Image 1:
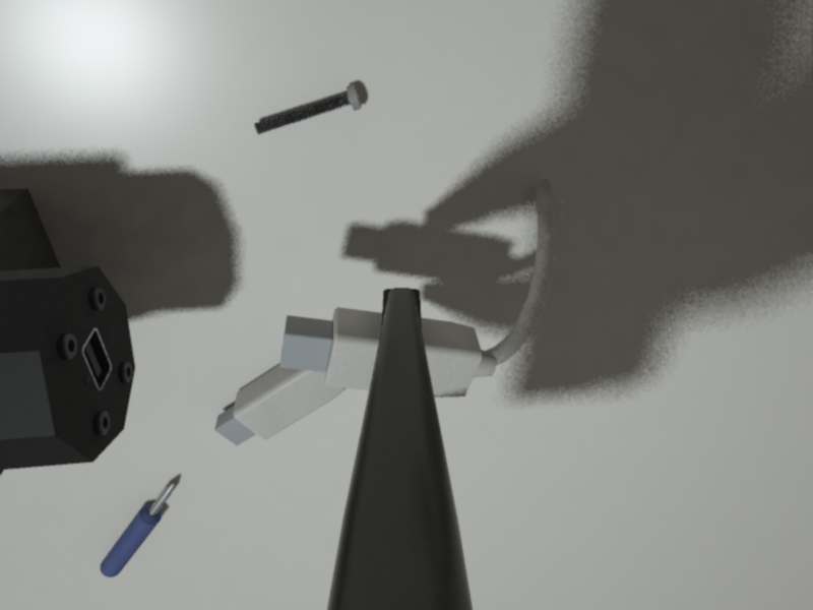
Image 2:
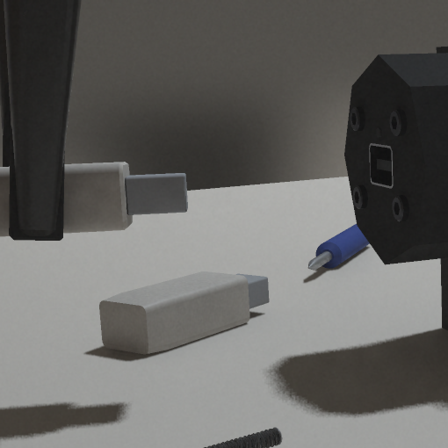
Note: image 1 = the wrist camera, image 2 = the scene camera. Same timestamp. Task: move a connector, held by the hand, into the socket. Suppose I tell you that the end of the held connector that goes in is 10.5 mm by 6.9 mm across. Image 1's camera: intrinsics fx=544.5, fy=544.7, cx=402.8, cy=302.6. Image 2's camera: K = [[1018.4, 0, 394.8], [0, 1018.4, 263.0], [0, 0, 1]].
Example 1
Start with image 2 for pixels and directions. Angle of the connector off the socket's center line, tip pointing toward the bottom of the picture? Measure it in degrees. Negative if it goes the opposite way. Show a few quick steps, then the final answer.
Tip at (186, 192)
30 mm back along its center line: (18, 200)
If it were straight, that would be at (16, 204)
The difference has a component of 4.4 px toward the top of the picture
At about 5.62 px/mm, that's 4.4 / 5.62 = 0.8 mm
Its tail end leans asin(0.8 / 30) = 2° that way, so its tip points toward the bottom of the picture
Final answer: 2
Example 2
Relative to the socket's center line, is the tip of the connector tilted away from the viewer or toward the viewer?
Toward
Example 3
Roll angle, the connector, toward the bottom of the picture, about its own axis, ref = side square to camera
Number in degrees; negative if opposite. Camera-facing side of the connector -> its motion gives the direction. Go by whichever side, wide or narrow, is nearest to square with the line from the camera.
3
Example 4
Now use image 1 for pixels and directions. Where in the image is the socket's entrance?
(97, 359)
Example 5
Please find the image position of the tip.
(283, 341)
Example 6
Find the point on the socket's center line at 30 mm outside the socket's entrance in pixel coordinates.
(239, 349)
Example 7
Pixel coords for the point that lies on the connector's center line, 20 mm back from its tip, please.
(369, 351)
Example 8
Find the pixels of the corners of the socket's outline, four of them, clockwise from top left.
(95, 328), (111, 367), (99, 390), (82, 350)
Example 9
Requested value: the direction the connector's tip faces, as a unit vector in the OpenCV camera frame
[-0.97, -0.13, -0.22]
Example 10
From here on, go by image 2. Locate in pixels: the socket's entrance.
(381, 165)
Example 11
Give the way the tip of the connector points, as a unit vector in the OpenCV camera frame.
[0.98, -0.06, 0.17]
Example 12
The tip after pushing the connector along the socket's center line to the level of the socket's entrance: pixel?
(380, 177)
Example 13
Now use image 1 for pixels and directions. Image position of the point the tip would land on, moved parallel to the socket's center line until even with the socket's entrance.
(102, 353)
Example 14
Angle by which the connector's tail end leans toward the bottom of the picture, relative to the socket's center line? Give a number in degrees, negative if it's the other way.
10
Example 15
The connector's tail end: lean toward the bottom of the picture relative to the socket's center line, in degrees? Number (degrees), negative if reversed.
10
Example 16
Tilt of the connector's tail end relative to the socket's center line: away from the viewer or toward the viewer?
Away
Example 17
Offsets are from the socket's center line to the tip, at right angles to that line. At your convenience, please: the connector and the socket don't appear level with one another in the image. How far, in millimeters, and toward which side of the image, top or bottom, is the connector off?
Toward the top, 1.2 mm
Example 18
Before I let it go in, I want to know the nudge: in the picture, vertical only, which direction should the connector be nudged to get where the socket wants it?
Down
